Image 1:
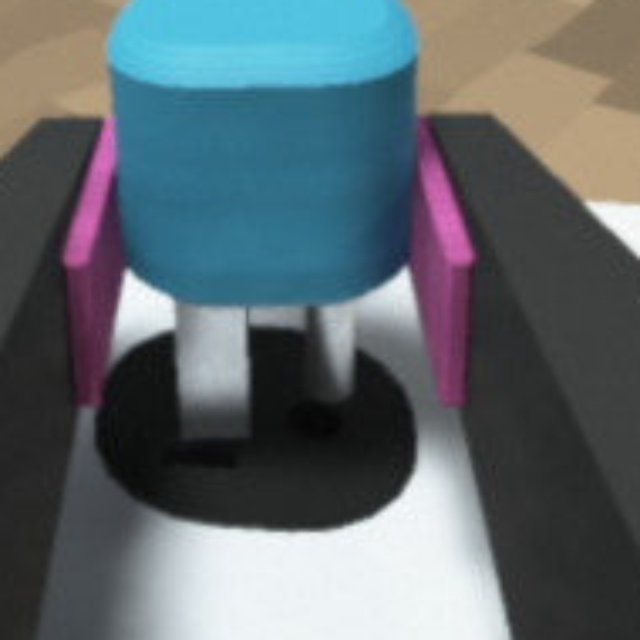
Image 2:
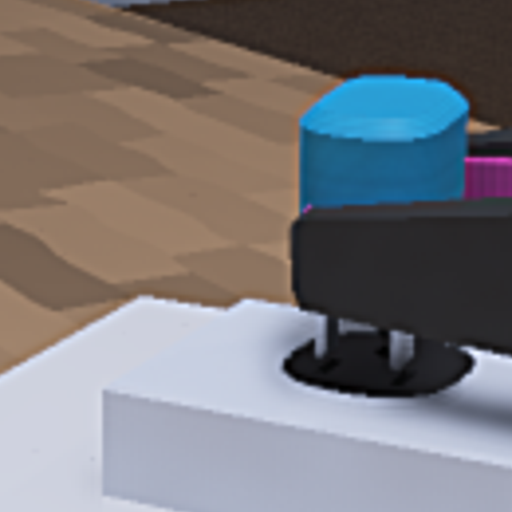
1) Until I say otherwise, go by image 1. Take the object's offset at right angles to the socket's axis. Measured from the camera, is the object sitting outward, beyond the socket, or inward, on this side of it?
Outward
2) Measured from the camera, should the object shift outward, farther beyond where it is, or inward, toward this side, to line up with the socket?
Inward
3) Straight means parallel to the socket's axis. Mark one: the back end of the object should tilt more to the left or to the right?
right
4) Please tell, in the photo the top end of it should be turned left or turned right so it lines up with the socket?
right
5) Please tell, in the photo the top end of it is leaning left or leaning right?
left
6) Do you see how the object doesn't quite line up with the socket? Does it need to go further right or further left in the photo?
It needs to go further left.
